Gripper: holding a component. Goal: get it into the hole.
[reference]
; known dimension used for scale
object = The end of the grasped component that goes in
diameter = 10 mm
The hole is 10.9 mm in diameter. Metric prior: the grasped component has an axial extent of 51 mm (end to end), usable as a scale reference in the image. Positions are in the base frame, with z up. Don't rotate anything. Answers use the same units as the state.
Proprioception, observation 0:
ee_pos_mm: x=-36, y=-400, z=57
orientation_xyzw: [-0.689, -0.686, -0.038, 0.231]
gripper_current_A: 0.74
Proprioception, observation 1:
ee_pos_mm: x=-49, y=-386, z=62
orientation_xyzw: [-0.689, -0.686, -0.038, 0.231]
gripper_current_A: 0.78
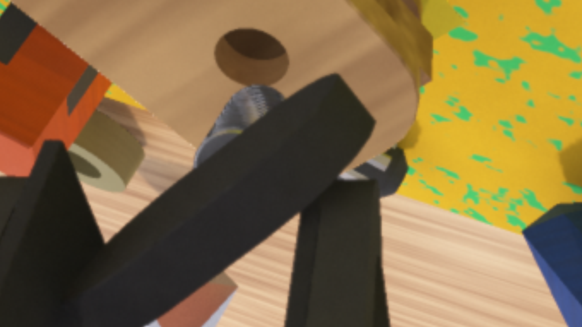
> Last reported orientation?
[-0.689, -0.686, -0.038, 0.231]

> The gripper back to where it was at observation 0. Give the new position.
x=-36, y=-400, z=57

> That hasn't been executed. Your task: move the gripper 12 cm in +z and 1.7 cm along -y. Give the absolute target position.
x=-49, y=-403, z=182
